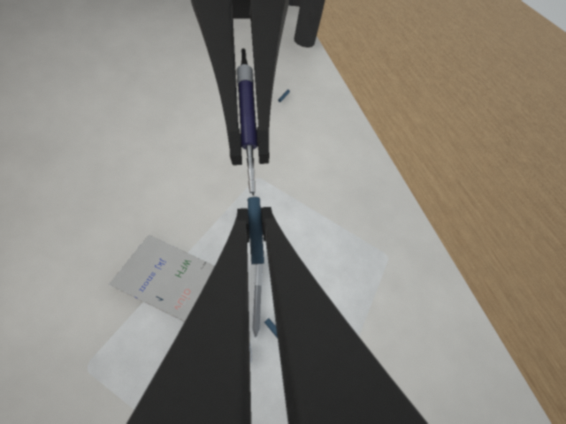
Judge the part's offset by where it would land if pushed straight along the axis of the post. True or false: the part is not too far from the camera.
False

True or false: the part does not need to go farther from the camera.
True
